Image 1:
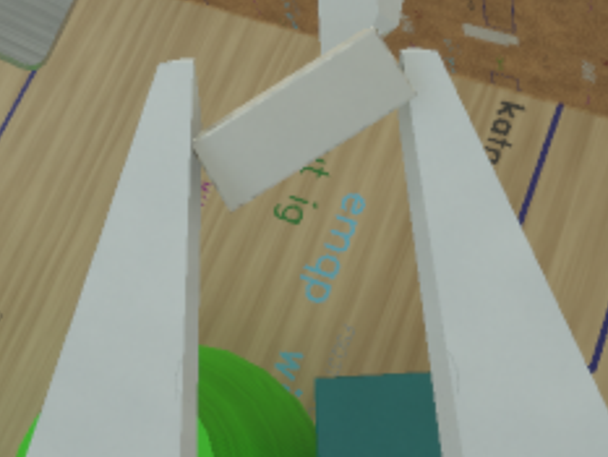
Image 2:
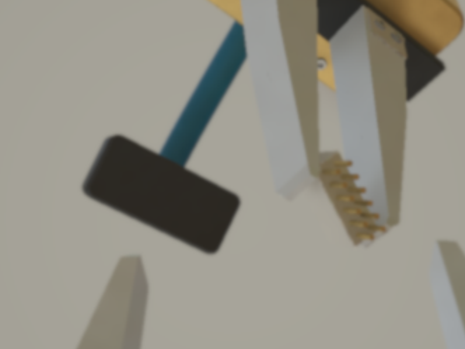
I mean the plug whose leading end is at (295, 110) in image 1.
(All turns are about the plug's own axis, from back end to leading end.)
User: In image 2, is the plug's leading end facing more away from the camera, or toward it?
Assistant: toward

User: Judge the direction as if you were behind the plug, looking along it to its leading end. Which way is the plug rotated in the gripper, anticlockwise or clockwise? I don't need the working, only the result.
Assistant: anticlockwise
